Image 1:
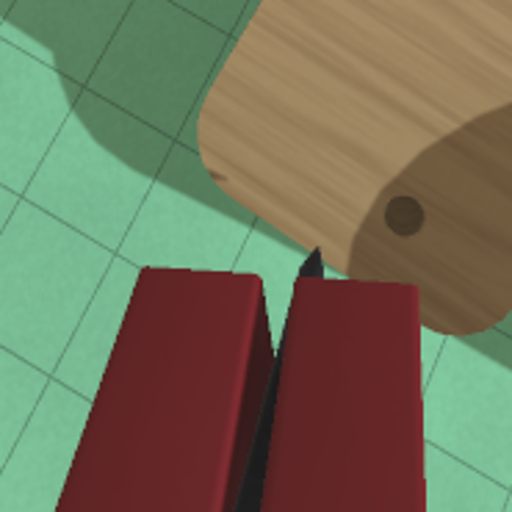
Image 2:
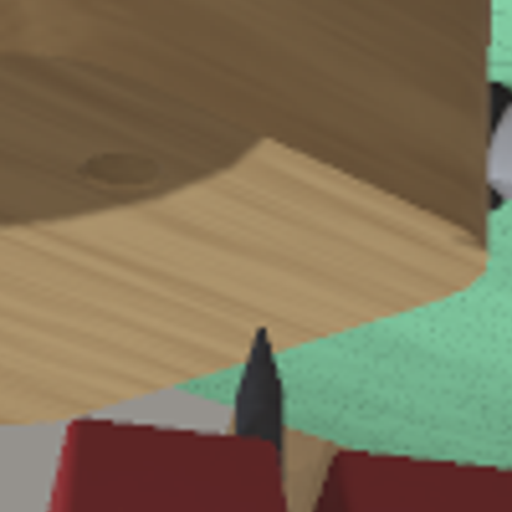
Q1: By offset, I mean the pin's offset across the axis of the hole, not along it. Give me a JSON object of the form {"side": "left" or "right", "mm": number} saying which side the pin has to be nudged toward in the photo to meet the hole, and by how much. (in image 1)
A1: {"side": "right", "mm": 6.9}

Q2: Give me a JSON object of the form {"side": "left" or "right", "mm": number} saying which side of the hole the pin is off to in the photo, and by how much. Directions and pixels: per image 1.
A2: {"side": "left", "mm": 6.9}

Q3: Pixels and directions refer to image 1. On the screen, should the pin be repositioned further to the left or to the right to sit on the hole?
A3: It should be repositioned further to the right.

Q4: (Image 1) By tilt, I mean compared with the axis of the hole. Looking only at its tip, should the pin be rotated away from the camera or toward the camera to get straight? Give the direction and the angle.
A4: Away from the camera, 4°

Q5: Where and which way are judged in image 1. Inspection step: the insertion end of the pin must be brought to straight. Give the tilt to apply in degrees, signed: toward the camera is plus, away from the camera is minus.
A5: -4°

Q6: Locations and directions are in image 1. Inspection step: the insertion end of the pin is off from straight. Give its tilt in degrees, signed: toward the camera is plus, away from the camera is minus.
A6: 4°
